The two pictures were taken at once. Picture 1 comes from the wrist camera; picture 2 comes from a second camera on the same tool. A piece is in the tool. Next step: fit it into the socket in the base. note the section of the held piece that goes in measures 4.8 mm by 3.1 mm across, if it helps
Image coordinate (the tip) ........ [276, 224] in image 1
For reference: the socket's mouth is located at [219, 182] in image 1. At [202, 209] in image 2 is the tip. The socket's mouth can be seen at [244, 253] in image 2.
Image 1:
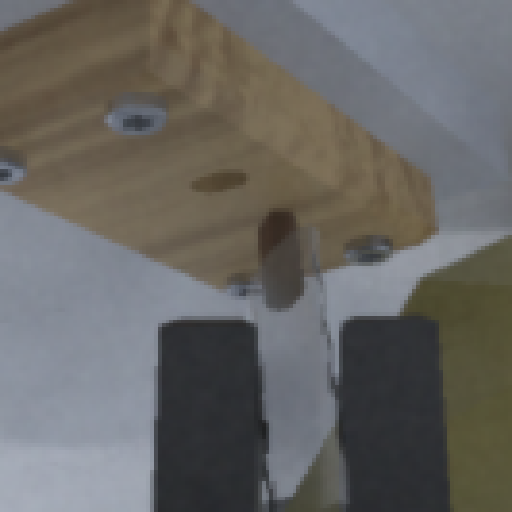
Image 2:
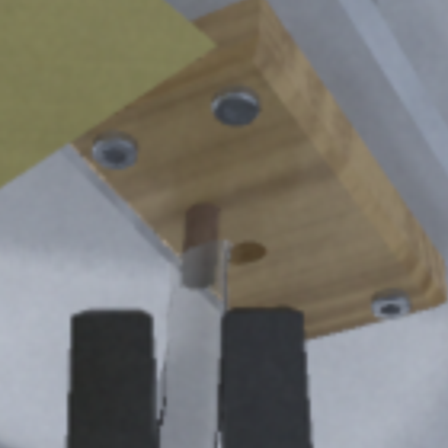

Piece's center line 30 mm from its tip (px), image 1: [308, 504]
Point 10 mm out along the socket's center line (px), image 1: [227, 287]
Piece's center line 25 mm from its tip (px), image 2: [187, 435]
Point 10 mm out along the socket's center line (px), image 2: [241, 325]
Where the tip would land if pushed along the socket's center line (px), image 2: [203, 204]
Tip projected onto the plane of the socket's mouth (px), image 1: [275, 216]
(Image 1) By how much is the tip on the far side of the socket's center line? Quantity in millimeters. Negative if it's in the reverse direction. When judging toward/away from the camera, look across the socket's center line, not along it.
8.8
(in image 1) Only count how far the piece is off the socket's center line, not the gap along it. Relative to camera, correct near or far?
Near
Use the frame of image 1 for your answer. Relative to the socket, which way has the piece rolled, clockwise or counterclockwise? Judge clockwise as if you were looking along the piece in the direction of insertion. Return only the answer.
Counterclockwise
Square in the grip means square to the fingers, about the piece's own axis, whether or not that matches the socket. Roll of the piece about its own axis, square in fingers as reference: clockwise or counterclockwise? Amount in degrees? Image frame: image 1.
Can't tell exactly from this view: somewhere between 52° clockwise and 21° clockwise. A closer look or another angle would help.
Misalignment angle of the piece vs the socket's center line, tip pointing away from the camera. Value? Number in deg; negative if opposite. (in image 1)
18
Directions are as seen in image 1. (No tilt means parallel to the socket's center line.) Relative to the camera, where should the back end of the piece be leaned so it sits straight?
Away from the camera
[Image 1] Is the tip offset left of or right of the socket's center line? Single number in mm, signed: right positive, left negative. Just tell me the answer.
4.9
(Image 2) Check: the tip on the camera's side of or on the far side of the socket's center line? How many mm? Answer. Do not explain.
Camera's side, 8.8 mm
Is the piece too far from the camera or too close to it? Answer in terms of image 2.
Too close to the camera, by 8.8 mm.
